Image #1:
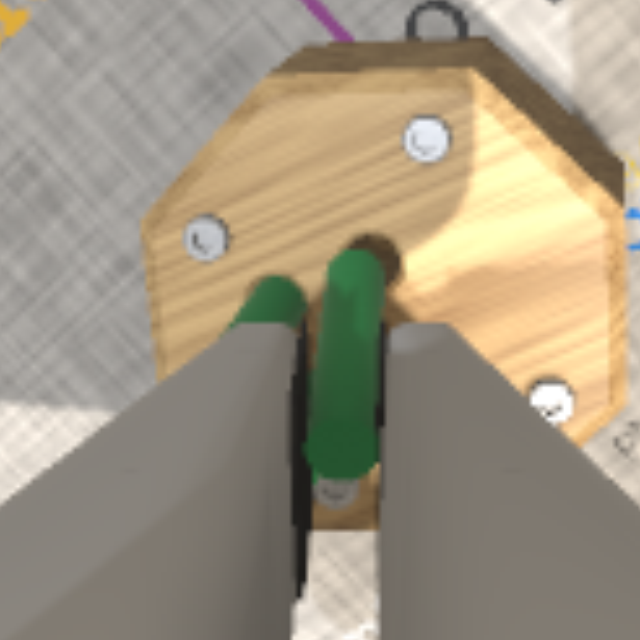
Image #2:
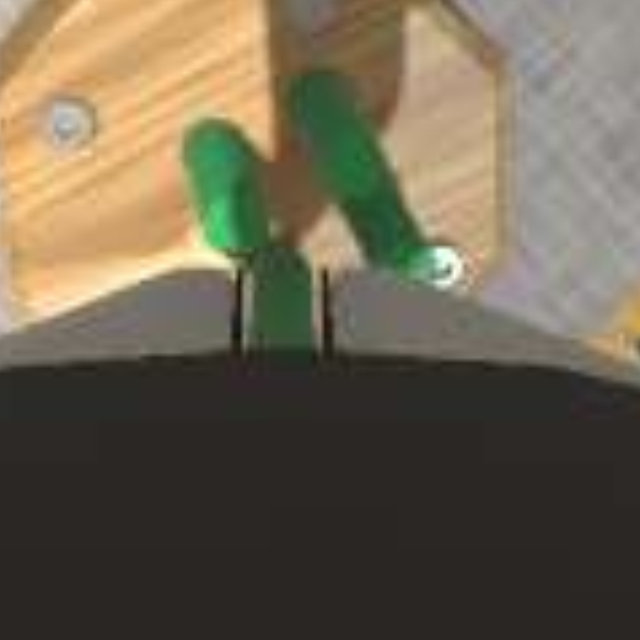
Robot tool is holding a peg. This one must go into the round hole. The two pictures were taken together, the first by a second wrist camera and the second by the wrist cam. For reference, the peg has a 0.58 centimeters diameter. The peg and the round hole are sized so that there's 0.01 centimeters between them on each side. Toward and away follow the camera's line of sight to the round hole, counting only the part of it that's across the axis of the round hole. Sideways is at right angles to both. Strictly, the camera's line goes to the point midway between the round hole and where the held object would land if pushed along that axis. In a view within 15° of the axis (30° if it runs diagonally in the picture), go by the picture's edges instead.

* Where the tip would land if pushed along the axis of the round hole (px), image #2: (274, 252)
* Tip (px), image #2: (282, 277)
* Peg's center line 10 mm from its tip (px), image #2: (282, 311)
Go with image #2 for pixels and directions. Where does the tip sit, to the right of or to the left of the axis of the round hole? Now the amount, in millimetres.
0 mm
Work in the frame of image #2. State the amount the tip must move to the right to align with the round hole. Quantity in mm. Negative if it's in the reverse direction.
0
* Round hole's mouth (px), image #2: (267, 247)
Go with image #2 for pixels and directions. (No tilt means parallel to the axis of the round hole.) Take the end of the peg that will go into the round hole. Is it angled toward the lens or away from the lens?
Away from the lens
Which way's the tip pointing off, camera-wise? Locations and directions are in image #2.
Away from the camera.
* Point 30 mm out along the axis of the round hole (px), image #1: (318, 366)
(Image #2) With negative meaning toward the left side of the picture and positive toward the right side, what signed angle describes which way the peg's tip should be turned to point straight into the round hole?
-5°
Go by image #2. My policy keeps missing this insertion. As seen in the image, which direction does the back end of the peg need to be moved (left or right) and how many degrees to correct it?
Right, 5 degrees
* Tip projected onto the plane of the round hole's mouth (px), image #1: (364, 259)
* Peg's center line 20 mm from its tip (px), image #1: (348, 368)
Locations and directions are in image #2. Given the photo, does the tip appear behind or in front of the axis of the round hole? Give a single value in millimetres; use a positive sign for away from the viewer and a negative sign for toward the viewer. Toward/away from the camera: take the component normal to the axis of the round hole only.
1
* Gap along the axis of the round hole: 6 mm
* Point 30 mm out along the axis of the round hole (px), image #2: (310, 390)
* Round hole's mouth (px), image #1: (371, 264)
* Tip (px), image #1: (355, 276)
